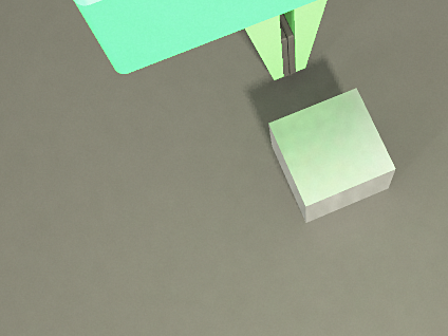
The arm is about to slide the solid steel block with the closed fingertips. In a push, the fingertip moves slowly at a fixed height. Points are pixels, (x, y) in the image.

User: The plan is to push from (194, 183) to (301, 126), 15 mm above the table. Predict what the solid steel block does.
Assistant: It slides, and turns clockwise by about 30° (seen from above).
